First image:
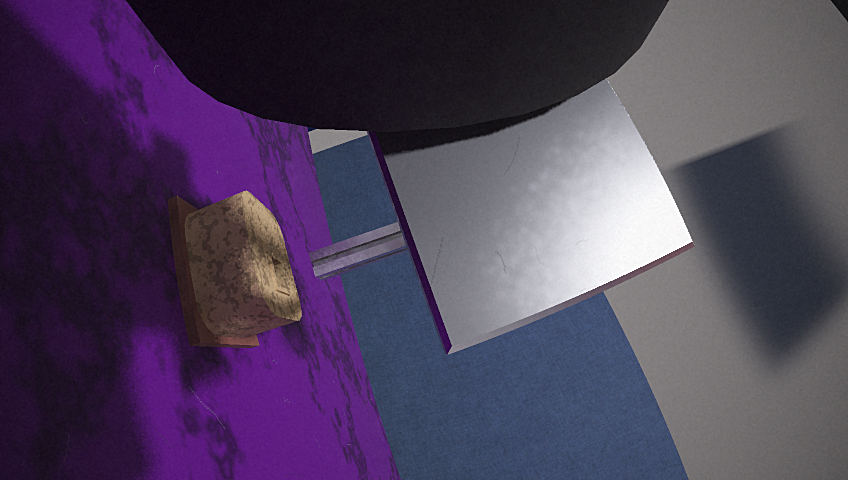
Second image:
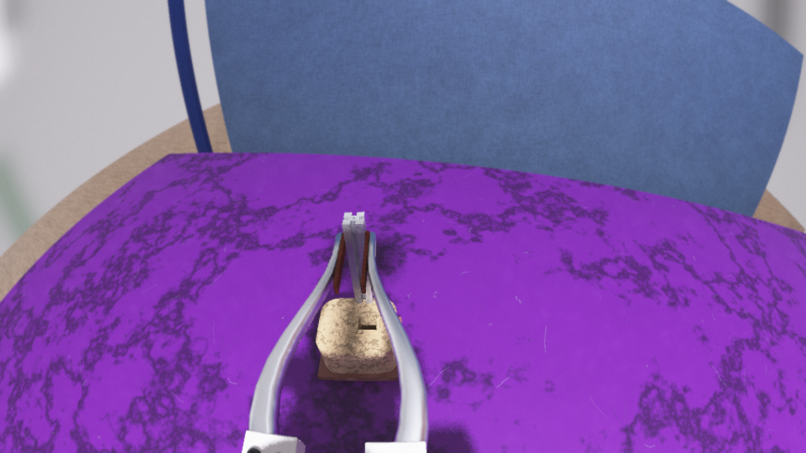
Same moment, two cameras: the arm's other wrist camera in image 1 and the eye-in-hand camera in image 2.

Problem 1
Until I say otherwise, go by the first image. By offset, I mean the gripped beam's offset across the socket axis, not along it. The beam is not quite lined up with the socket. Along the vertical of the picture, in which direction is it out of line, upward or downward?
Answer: Downward
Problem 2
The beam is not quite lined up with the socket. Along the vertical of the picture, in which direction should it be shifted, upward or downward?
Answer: Upward
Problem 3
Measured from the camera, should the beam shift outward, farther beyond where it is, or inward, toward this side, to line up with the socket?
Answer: Inward
